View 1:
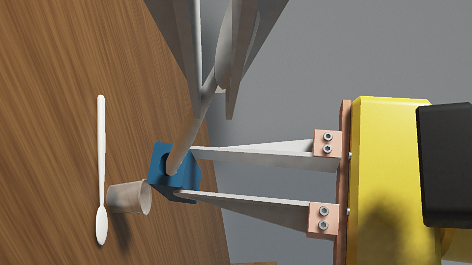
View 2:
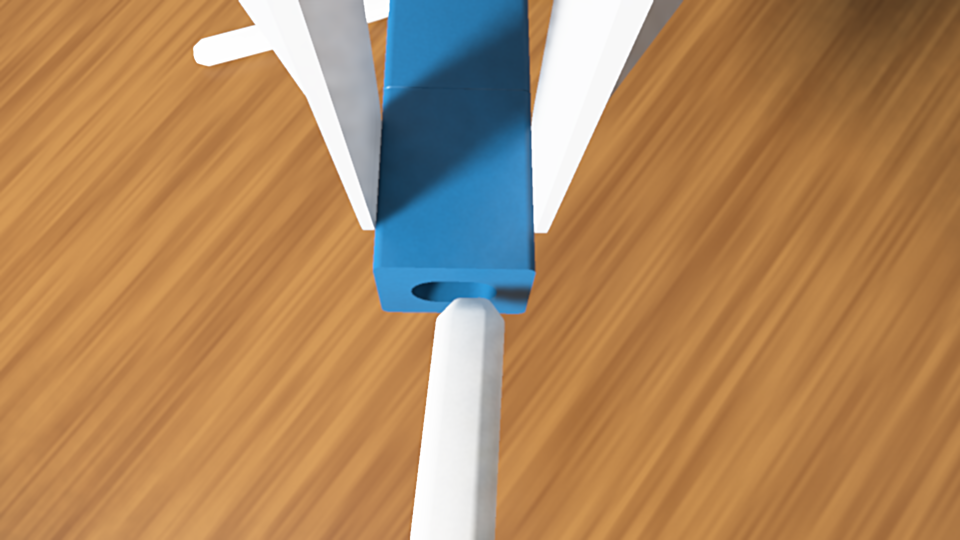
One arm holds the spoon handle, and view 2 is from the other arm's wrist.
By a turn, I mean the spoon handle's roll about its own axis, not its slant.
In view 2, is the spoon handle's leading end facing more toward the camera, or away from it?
Away
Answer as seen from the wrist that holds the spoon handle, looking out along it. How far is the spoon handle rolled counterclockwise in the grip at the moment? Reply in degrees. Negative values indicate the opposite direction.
0.3
